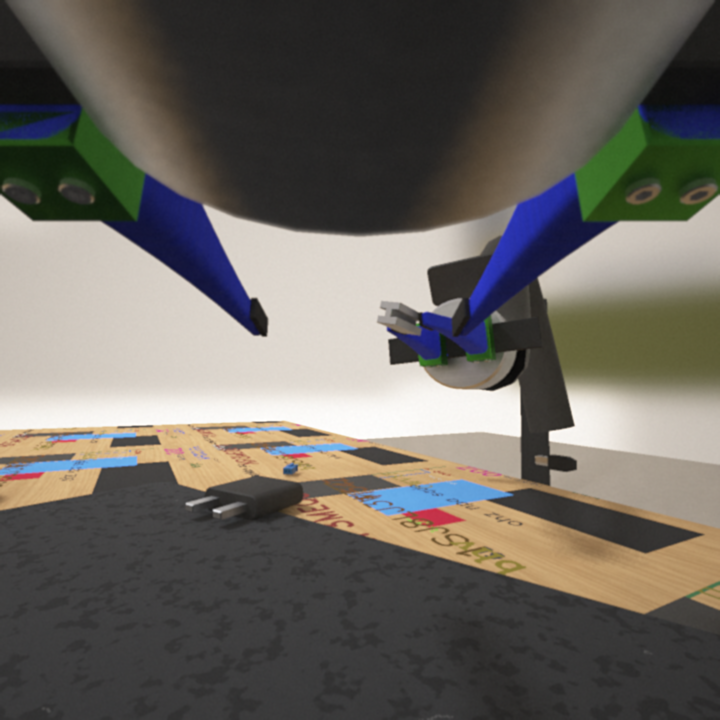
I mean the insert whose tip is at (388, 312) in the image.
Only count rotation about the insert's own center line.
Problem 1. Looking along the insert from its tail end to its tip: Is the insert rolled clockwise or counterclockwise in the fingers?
Counterclockwise
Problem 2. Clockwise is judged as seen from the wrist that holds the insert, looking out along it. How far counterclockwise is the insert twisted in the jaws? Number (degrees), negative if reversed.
+16
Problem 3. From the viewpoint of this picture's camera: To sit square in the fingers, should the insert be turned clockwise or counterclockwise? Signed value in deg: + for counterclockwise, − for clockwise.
+16
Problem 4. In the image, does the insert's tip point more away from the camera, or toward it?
Toward
